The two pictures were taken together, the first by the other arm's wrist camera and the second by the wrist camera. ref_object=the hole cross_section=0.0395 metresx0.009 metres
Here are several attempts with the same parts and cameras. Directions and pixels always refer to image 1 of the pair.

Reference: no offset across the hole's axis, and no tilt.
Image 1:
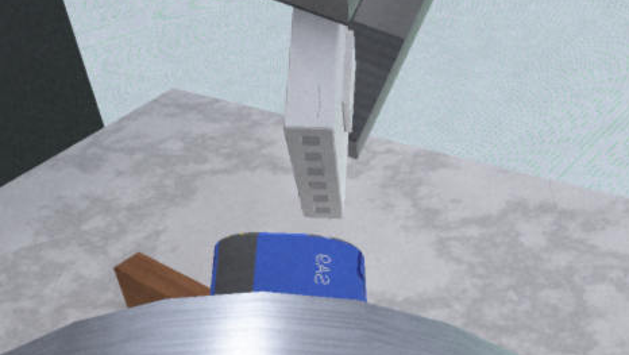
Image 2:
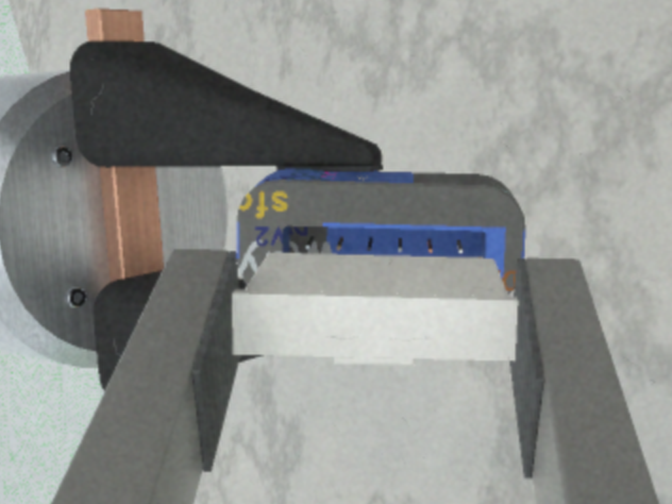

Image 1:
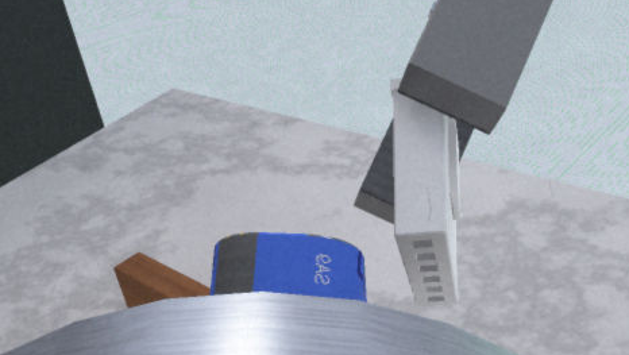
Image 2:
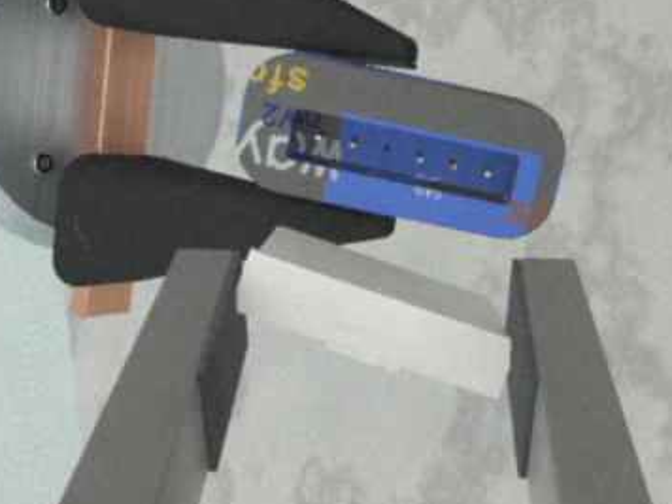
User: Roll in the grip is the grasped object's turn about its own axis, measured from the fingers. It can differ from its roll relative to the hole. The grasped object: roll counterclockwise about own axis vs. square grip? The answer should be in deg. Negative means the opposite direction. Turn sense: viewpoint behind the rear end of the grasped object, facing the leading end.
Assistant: -18.1
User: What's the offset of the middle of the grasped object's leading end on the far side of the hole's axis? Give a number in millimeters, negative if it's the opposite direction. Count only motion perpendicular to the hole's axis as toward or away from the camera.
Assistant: -0.4
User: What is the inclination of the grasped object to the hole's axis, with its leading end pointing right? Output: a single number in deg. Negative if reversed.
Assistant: 3.0
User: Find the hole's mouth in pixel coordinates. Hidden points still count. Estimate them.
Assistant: (308, 290)
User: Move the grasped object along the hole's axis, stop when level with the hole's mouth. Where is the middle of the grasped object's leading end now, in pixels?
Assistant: (428, 295)
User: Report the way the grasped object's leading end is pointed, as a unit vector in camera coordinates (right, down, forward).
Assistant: [-0.01, 0.97, -0.24]

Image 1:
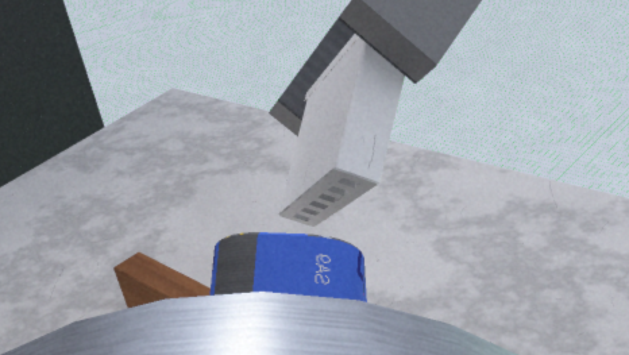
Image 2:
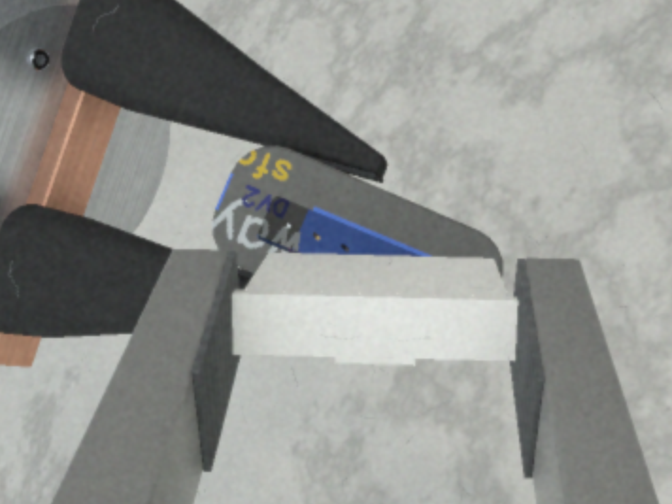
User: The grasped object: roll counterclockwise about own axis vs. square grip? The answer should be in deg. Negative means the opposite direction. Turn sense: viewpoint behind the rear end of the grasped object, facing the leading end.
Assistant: 0.0
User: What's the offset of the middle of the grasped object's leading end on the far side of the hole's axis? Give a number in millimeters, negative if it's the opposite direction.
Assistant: 1.8
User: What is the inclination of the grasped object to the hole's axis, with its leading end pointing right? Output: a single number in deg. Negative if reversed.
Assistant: -9.6
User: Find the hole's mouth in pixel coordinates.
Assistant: (308, 290)
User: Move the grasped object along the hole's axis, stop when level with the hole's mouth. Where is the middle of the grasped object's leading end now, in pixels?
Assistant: (317, 294)
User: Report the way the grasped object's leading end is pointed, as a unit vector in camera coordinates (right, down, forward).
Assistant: [-0.23, 0.97, -0.12]

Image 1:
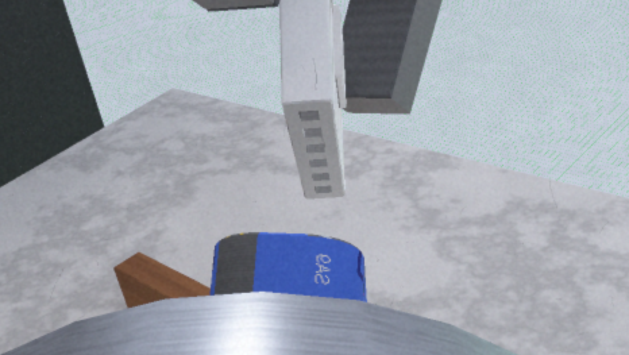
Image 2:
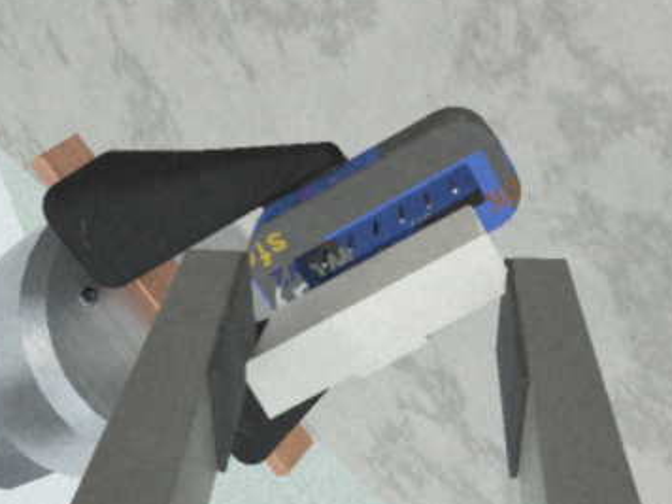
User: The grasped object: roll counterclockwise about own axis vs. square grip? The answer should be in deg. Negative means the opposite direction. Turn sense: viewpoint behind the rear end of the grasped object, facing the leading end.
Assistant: 30.6
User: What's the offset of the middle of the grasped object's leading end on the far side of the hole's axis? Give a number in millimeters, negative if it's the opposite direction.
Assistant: -2.3
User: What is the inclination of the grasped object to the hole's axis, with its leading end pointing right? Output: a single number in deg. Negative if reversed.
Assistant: 5.6
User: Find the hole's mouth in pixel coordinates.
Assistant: (308, 290)
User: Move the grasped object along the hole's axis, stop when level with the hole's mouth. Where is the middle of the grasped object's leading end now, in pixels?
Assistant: (307, 286)
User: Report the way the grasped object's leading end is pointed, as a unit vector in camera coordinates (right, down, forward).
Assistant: [0.04, 0.97, -0.23]

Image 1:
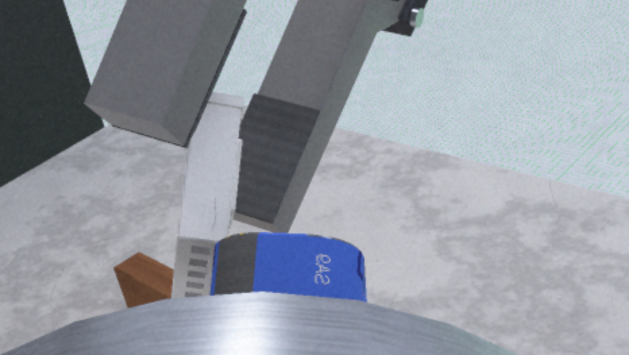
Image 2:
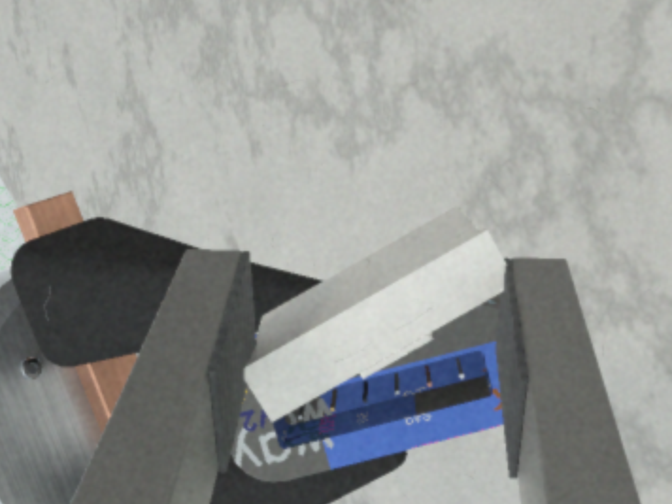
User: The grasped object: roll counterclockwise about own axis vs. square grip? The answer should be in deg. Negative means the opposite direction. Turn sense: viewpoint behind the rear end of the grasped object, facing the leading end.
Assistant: 30.9
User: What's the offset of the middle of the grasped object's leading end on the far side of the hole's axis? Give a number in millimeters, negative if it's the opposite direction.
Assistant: 7.8
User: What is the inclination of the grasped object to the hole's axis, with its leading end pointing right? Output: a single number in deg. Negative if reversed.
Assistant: -0.6
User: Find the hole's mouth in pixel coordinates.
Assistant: (308, 290)
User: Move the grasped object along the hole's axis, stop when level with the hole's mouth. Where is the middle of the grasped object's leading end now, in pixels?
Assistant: (194, 292)
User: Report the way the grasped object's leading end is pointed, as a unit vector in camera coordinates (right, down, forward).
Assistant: [-0.06, 0.96, -0.27]

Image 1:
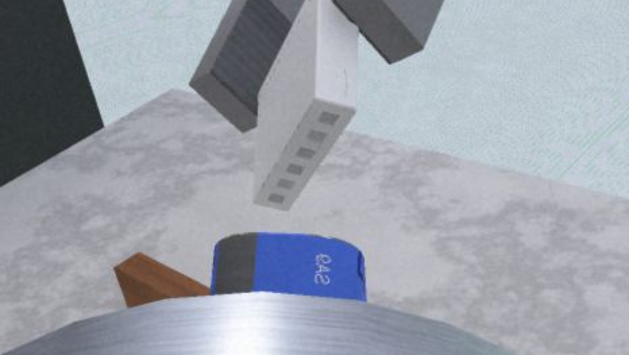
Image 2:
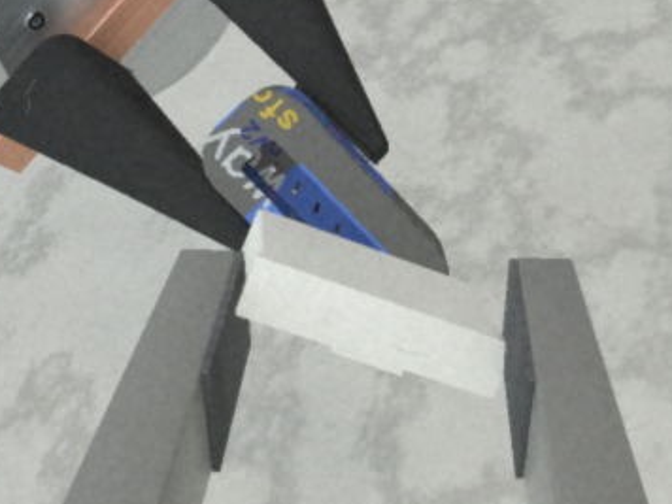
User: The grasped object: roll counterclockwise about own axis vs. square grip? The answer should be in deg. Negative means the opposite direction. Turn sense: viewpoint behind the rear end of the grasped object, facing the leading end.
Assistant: -21.7
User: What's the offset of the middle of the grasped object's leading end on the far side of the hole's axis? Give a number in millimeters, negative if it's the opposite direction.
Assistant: 6.1
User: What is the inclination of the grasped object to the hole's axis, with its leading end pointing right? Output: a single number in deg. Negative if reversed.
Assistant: 1.8
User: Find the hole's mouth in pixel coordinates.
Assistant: (308, 290)
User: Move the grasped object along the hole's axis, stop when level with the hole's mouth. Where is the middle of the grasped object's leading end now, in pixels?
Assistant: (290, 298)
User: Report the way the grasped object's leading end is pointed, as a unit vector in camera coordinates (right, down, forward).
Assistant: [-0.02, 0.93, -0.36]
